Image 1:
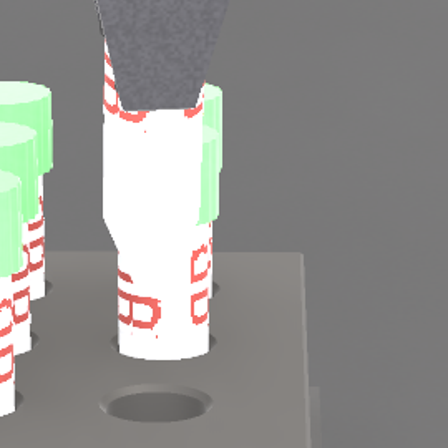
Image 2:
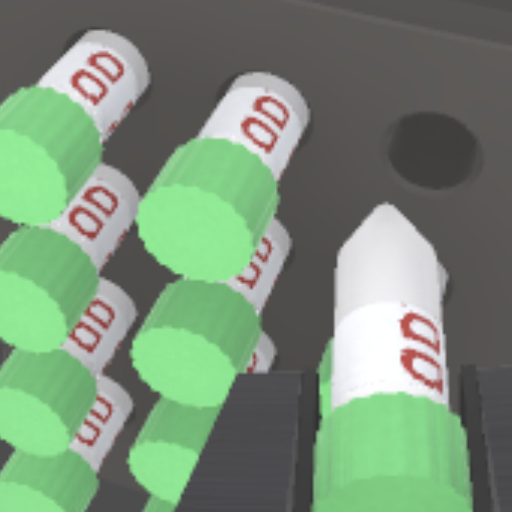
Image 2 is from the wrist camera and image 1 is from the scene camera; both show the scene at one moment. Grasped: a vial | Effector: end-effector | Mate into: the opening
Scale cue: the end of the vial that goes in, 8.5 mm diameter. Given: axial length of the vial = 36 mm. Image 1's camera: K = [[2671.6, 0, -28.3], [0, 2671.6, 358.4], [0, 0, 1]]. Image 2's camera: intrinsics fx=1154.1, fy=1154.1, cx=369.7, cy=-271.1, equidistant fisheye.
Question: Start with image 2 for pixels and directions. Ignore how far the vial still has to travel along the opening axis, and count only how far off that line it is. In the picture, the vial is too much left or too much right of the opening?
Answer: Too much left
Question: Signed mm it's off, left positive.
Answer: 2 mm
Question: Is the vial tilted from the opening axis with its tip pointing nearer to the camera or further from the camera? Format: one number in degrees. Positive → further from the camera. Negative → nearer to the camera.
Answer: 3
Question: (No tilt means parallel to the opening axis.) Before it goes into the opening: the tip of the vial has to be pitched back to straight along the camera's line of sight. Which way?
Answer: Toward the lens
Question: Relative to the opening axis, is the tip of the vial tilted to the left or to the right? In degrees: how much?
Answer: Left, 12 deg
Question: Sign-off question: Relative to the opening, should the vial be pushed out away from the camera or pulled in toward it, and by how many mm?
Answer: In toward the camera, 1 mm
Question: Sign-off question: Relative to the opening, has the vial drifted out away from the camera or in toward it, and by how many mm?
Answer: Out away from the camera, 1 mm
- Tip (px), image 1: (148, 289)
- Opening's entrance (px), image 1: (156, 402)
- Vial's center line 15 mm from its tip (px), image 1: (152, 139)
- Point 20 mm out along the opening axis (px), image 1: (154, 188)
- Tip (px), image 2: (385, 213)
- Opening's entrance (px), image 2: (431, 155)
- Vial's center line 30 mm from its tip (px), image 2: (391, 454)
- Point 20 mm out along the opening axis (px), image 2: (391, 282)
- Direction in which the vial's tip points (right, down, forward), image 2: [0.00, -0.21, 0.98]
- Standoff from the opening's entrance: 10 mm
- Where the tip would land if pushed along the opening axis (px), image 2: (405, 155)
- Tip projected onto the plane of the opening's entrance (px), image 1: (149, 393)
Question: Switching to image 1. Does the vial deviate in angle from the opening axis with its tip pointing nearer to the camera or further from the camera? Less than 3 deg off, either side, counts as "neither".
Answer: Further
